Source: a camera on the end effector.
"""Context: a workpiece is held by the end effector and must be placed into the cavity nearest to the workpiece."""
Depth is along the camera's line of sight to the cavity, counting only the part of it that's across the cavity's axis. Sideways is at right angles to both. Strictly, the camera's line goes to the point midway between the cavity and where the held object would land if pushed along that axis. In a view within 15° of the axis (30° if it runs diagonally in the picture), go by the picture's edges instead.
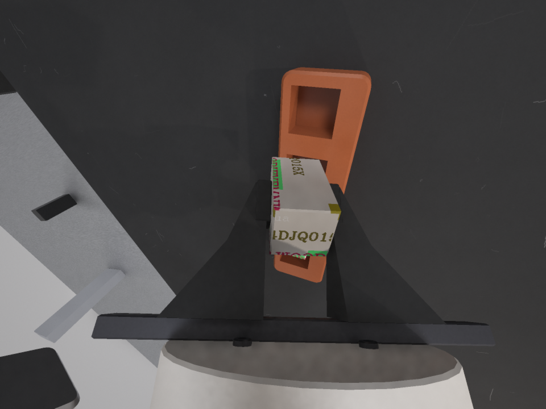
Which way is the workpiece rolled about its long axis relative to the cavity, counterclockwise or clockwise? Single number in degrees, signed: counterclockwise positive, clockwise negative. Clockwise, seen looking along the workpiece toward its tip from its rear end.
-3
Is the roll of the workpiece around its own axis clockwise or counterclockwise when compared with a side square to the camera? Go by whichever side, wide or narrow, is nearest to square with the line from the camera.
clockwise
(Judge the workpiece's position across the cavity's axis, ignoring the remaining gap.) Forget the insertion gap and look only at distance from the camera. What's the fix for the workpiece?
Move it away from the camera.
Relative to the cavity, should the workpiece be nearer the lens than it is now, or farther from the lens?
Farther
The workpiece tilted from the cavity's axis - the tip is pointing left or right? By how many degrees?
19° left
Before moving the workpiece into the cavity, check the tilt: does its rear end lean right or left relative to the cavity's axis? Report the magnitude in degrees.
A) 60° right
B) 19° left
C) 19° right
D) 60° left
C
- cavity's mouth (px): (304, 175)
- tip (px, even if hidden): (292, 178)
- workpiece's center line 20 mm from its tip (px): (297, 204)
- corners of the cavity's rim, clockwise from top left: (286, 153), (327, 160), (321, 196), (284, 188)
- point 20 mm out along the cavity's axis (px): (295, 194)
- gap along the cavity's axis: 21.8 mm
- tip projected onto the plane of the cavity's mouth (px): (303, 159)
